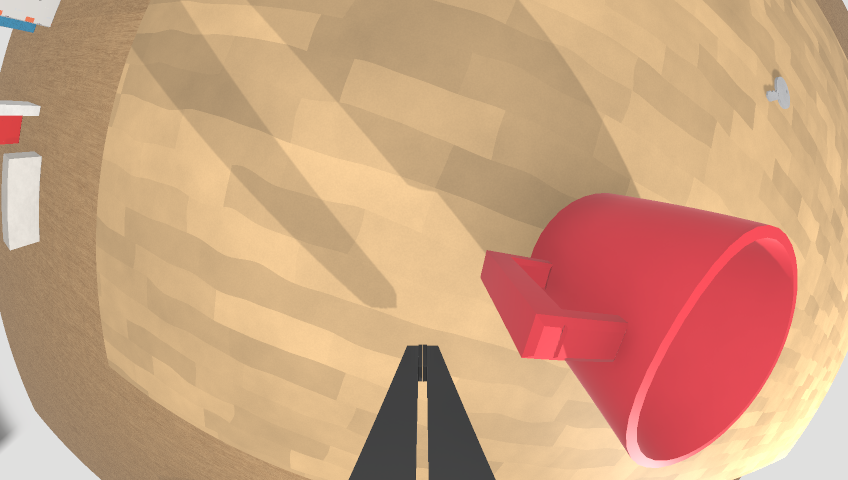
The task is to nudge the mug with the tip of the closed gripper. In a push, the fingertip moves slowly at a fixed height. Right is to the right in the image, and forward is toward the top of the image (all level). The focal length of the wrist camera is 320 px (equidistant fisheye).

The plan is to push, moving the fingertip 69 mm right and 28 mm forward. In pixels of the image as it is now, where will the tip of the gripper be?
(567, 294)

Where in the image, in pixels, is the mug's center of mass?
(633, 300)

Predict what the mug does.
It slides along with almost no turn.
